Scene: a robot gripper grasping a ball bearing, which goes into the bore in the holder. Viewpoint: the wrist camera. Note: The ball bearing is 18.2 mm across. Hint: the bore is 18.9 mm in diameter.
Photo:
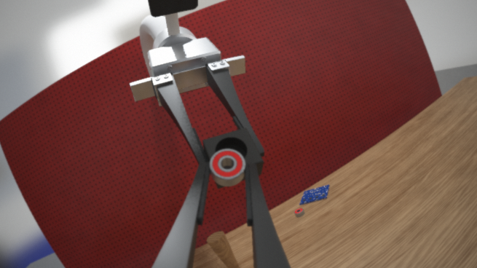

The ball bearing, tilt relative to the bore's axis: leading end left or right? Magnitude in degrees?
0°
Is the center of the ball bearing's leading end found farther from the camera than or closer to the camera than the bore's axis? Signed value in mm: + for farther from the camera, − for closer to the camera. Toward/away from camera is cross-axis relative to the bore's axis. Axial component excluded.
-17
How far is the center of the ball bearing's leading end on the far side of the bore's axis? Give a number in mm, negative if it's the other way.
-17
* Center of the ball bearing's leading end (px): [227, 171]
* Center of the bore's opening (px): [231, 149]
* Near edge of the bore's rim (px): [231, 163]
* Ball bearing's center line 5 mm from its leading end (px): [227, 166]
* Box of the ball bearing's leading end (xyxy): [210, 156, 244, 186]
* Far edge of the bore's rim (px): [231, 137]
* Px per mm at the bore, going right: 1.7
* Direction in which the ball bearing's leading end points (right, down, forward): [-0.03, 0.58, 0.81]
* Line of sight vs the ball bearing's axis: 28°
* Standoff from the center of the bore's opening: 5 mm
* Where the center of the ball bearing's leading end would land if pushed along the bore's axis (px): [227, 175]
